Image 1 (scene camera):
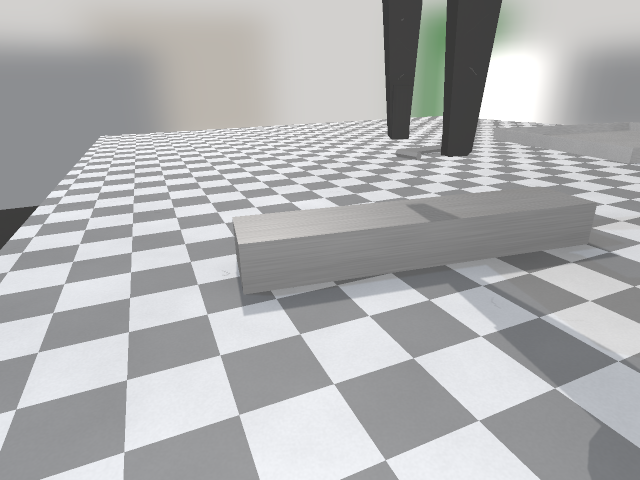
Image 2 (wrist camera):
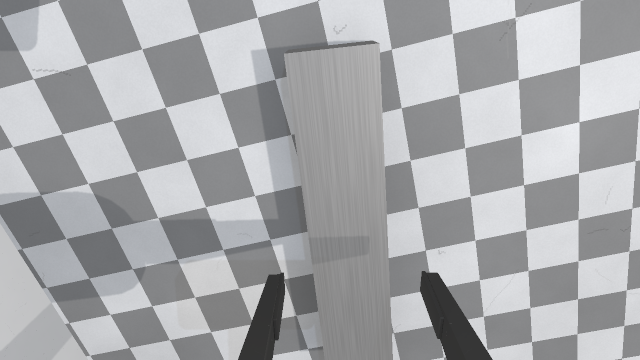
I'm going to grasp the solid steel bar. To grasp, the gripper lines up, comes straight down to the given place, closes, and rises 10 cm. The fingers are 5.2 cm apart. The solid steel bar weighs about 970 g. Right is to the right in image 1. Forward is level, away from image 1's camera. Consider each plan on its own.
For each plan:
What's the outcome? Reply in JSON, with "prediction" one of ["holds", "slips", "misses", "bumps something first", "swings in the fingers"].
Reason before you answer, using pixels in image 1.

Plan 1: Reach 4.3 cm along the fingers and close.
Open fingertips: (396, 221) and (441, 259)
Their height above the table: 0.7 cm
Way in: clear.
The fingers overlap it by 1.4 cm from their tips.
Width at the pads: 3.5 cm
Once gripped, the pads press on it about 5° from head-on.
Weight: about 970 g
Center of mass: (417, 231), 0.1 cm horizontally from the middle of where it's gripped
The pads can hold that.
Answer: {"prediction": "holds"}

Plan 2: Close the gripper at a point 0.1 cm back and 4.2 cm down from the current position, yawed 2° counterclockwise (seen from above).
Open fingertips: (394, 220) and (444, 258)
Their height above the table: 0.8 cm
Way in: clear.
The fingers overlap it by 1.3 cm from their tips.
Width at the pads: 3.5 cm
Once gripped, the pads press on it head-on.
Weight: about 970 g
Center of mass: (417, 231), 0.1 cm horizontally from the middle of where it's gripped
The pads can hold that.
Answer: {"prediction": "holds"}

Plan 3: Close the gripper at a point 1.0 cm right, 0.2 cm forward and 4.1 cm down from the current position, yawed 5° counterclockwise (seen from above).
Open fingertips: (410, 216) and (469, 251)
Their height above the table: 0.9 cm
Way in: clear.
The fingers overlap it by 1.2 cm from their tips.
Width at the pads: 3.5 cm
Once gripped, the pads press on it head-on.
Weight: about 970 g
Center of mass: (417, 231), 1.0 cm horizontally from the middle of where it's gripped
The pads can hold that.
Answer: {"prediction": "holds"}

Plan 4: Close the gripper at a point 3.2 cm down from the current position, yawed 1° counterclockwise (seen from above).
Open fingertips: (397, 201) and (446, 234)
Their height above the table: 1.8 cm
Way in: clear.
The fingers overlap it by 0.3 cm from their tips.
Width at the pads: 3.5 cm
Once gripped, the pads press on it head-on.
Weight: about 970 g
Center of mass: (417, 231), 0.0 cm horizontally from the middle of where it's gripped
The pads can hold that.
Answer: {"prediction": "holds"}

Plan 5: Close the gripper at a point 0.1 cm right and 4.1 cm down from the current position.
Open fingertips: (398, 218) and (443, 255)
Their height above the table: 0.9 cm
Way in: clear.
The fingers overlap it by 1.2 cm from their tips.
Width at the pads: 3.6 cm
Once gripped, the pads press on it about 5° from head-on.
Weight: about 970 g
Center of mass: (417, 231), 0.1 cm horizontally from the middle of where it's gripped
The pads can hold that.
Answer: {"prediction": "holds"}

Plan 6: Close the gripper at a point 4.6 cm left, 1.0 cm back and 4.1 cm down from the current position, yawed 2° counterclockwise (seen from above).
Open fingertips: (308, 225) and (333, 267)
Their height above the table: 0.9 cm
Way in: clear.
The fingers overlap it by 1.2 cm from their tips.
Width at the pads: 3.5 cm
Once gripped, the pads press on it head-on.
Weight: about 970 g
Center of mass: (417, 231), 4.8 cm horizontally from the middle of where it's gripped
That's more twist than the pads can resist.
Answer: {"prediction": "swings in the fingers"}

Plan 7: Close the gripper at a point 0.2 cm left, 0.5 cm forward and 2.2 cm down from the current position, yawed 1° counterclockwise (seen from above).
Open fingertips: (392, 180) and (440, 206)
Their height above the table: 2.8 cm
Way in: clear.
Between the pads: nothing. They close 0.7 cm short of it.
Answer: {"prediction": "misses"}

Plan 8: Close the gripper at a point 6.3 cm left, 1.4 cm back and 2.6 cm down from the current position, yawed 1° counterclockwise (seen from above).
Open fingertips: (273, 201) and (286, 237)
Their height above the table: 2.3 cm
Way in: clear.
Between the pads: nothing. They close 0.2 cm short of it.
Answer: {"prediction": "misses"}
